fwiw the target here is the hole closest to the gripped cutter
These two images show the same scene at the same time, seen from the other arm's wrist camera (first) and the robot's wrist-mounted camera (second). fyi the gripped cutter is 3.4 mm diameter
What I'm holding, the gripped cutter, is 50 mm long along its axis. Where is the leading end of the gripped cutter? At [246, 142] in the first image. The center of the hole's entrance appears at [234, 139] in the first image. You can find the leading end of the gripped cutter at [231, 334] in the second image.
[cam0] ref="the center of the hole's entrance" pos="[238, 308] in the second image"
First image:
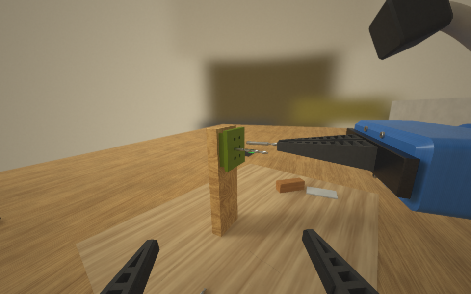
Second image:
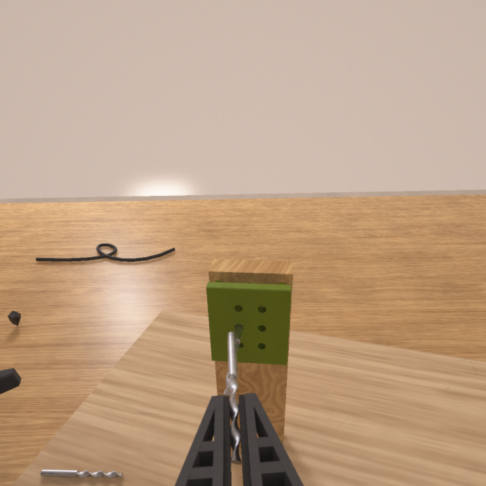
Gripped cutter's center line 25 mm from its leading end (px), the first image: [270, 143]
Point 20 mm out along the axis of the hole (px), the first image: [251, 140]
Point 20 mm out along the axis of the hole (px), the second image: [232, 338]
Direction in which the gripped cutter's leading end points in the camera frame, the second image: [-0.06, -0.39, 0.92]
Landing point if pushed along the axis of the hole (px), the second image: [235, 312]
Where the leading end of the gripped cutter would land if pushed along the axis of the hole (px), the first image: [234, 141]
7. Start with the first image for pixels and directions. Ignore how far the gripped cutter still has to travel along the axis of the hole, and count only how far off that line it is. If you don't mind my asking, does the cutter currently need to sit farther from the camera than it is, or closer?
farther
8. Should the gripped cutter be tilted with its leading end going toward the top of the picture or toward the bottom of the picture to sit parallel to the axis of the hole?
Up
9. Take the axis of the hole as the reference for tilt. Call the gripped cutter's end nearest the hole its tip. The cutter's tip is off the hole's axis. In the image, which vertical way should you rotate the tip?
Up
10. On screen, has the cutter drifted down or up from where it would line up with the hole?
Down
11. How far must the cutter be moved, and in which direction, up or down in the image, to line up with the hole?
2.4 mm up
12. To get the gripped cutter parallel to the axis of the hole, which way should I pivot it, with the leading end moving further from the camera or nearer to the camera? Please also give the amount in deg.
Further, 9°
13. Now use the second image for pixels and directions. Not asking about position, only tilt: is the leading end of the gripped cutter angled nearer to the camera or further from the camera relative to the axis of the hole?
Further
